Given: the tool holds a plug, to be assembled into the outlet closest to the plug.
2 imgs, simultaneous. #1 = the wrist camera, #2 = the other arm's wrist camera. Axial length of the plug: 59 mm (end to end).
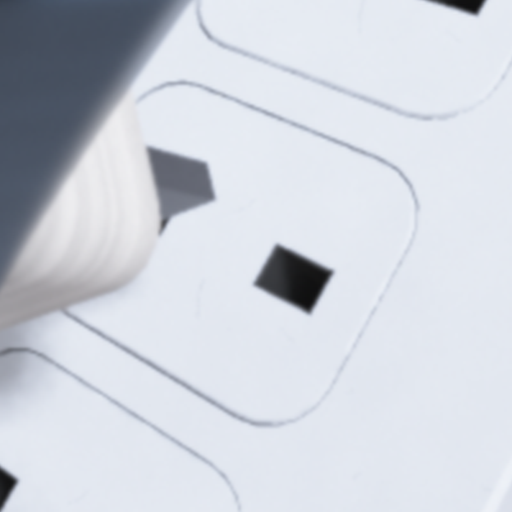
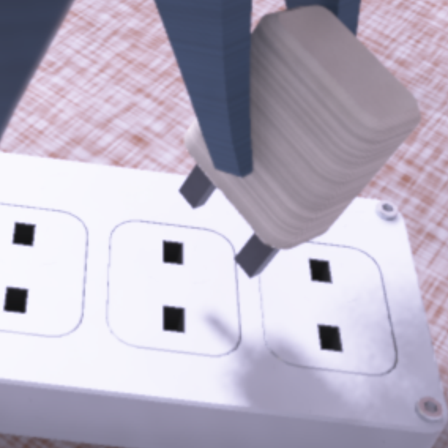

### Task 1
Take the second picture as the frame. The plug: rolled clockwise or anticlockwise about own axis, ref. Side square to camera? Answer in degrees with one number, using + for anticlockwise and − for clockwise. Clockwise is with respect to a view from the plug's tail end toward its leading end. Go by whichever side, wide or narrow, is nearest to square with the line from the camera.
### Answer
-21
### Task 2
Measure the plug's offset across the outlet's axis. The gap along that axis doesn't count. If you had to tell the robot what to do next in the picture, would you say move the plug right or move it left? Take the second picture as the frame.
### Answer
I'd say move it left.
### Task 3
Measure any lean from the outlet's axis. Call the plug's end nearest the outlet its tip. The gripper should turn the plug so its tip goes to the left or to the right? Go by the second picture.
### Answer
So the tip goes to the right.
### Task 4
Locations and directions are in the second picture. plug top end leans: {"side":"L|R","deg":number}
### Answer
{"side":"R","deg":15}
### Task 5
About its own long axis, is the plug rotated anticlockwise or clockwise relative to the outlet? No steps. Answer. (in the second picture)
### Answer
Anticlockwise
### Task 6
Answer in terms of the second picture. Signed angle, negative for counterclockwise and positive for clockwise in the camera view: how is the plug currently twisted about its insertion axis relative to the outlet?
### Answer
-41°
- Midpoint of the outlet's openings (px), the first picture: (216, 239)
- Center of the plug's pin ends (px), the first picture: (99, 225)
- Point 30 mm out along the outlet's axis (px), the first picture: (104, 144)
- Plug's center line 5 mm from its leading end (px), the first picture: (70, 221)
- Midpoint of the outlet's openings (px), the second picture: (173, 284)
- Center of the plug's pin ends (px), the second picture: (217, 232)
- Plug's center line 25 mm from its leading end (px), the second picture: (267, 166)
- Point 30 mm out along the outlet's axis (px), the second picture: (196, 204)
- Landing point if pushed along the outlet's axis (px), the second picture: (199, 290)
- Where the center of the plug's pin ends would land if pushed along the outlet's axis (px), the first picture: (182, 285)
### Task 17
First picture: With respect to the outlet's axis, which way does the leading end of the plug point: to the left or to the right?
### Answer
Right
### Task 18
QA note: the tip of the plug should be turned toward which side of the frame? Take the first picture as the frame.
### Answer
Left
